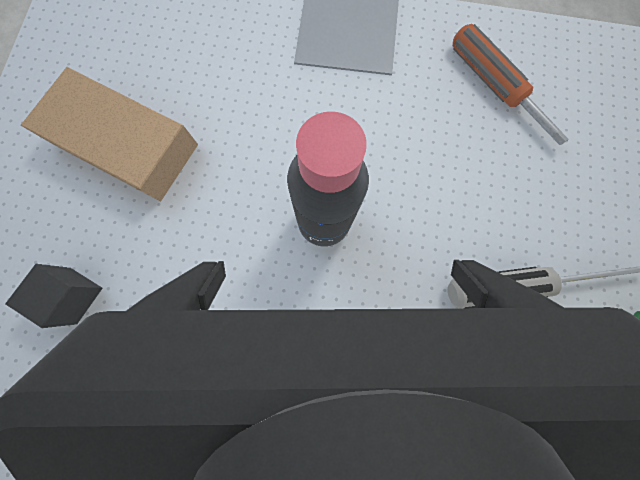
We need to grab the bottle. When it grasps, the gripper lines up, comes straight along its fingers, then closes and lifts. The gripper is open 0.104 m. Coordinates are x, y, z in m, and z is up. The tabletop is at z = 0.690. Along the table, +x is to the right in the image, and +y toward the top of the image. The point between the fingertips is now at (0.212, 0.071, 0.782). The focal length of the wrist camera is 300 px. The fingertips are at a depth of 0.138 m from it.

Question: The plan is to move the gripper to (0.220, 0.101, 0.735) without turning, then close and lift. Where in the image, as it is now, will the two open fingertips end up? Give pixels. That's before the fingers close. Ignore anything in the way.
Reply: (262, 228) and (427, 227)

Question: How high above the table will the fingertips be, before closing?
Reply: 0.045 m

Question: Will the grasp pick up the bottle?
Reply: No
